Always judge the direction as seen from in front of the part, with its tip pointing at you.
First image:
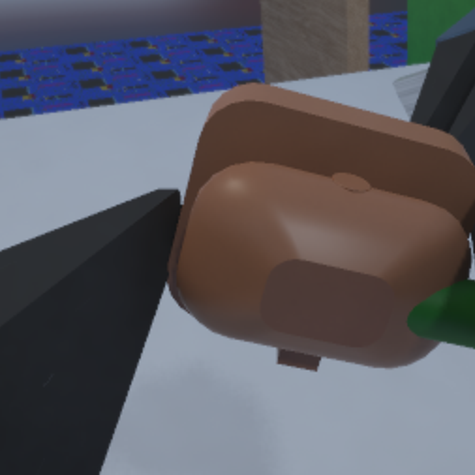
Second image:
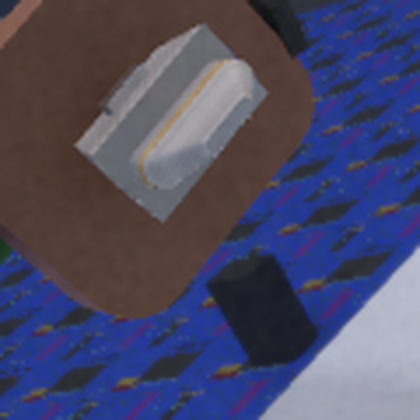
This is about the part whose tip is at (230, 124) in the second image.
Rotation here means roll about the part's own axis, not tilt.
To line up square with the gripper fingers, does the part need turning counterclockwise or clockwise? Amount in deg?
17 degrees clockwise
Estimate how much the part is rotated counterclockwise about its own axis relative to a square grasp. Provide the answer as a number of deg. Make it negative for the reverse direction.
+17
